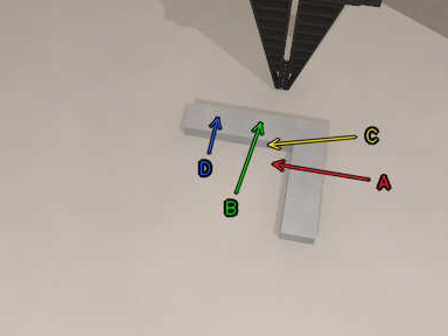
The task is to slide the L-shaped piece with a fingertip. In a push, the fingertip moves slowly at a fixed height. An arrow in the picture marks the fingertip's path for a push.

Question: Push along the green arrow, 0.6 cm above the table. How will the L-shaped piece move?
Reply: It slides, and turns clockwise by about 10° (seen from above).
